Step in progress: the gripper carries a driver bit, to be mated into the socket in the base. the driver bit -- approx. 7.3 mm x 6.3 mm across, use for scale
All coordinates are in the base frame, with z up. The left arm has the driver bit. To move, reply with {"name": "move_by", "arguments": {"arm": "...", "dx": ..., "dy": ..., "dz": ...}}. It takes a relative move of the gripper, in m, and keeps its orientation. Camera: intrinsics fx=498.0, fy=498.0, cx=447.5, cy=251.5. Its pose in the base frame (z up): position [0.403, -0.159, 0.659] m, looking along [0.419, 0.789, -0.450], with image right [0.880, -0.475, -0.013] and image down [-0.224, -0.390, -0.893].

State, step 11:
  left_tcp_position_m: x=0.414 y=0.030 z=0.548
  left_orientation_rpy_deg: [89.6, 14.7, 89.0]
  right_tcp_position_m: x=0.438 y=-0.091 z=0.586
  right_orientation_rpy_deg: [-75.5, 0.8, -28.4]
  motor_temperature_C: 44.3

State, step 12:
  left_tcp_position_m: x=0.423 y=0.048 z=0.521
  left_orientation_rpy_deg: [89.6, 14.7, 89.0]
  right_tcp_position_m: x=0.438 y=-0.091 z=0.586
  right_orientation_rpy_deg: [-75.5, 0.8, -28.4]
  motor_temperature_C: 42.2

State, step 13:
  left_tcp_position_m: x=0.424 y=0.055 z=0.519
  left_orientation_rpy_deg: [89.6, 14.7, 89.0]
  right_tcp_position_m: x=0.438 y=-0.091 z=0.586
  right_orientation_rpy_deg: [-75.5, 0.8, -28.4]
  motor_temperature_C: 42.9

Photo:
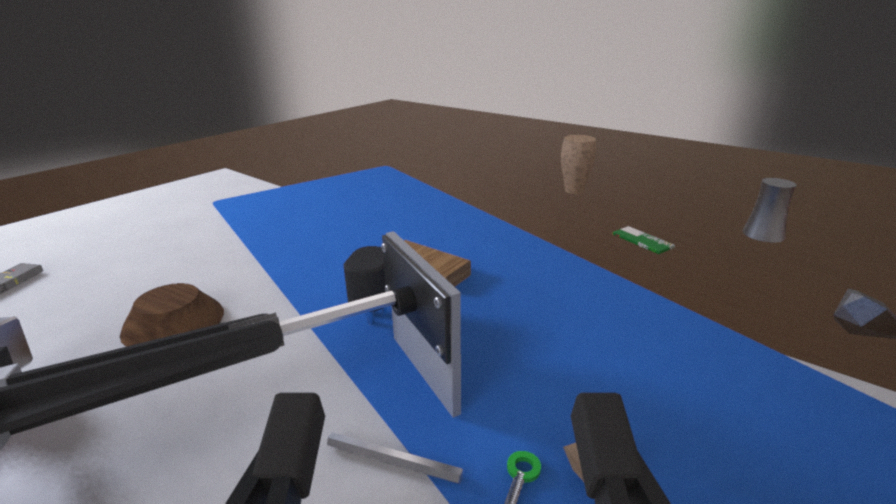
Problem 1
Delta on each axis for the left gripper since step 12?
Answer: x=0.001 y=0.007 z=-0.002
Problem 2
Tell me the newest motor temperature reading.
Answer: 42.9 C
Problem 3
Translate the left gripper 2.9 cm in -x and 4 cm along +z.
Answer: {"name": "move_by", "arguments": {"arm": "left", "dx": -0.029, "dy": 0.000, "dz": 0.040}}
